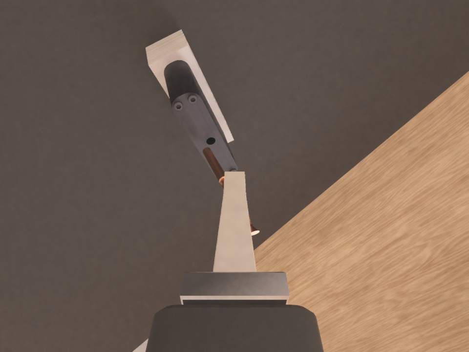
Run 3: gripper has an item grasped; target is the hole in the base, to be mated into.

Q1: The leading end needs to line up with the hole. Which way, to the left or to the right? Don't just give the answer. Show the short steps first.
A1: Leading end at [206, 150], hole at [210, 141]
Gap along the axis ≈ 7.0 mm
Pushed straight in, it lands at [204, 144]
Its miss has a component of 7.1 px to the left
Scale that way ≈ 1.33 px/mm
Offset = 7.1 / 1.33 = 5.3 mm
So: right
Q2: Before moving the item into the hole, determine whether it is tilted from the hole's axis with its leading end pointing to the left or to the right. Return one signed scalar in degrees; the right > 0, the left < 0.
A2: -7
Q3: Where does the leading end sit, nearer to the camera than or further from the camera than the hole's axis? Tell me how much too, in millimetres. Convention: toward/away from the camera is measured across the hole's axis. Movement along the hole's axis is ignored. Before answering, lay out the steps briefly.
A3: Leading end at [206, 150], hole at [210, 141]
Gap along the axis ≈ 7.0 mm
Pushed straight in, it lands at [204, 144]
Its miss has a component of 1.3 px further from the camera
Scale that way ≈ 1.01 px/mm
Offset = 1.3 / 1.01 = 1.3 mm
So: further, 1.3 mm
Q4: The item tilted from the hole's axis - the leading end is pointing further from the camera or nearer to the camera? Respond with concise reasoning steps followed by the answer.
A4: Leading end at [206, 150]
50 mm back along its center line: [230, 192]
If it were straight, that would be at [223, 201]
The difference has a component of 5.9 px nearer to the camera
At about 0.99 px/mm, that's 5.9 / 0.99 = 6.0 mm
Its tail end leans asin(6.0 / 50) = 7° that way, so its leading end points further from the camera
So: further
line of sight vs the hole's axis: 41°
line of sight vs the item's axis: 36°
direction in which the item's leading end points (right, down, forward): [-0.37, -0.58, 0.73]
